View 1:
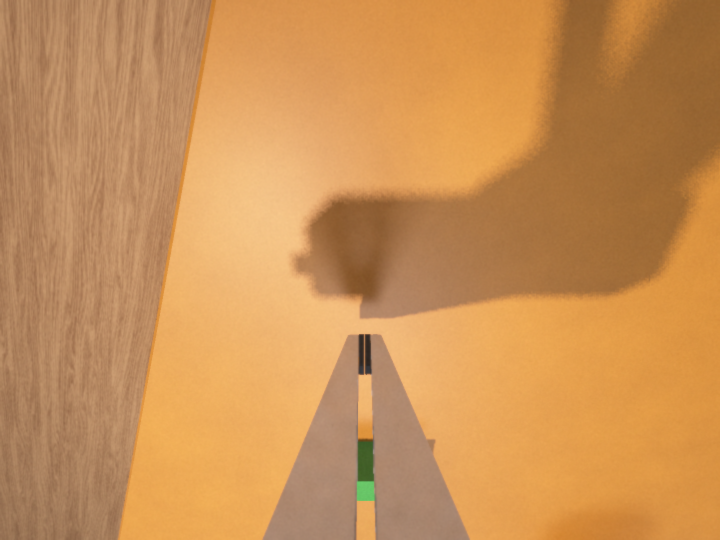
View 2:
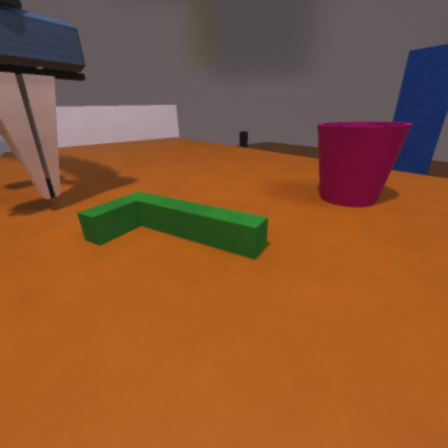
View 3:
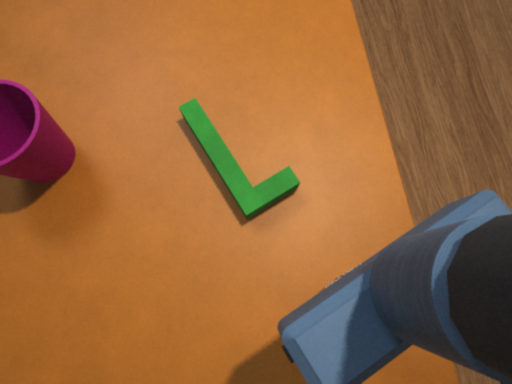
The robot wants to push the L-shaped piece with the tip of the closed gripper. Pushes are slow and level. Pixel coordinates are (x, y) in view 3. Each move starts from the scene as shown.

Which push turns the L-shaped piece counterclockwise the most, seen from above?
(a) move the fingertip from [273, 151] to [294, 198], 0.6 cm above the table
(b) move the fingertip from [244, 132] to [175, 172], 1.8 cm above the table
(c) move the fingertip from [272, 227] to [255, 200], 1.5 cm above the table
(b)
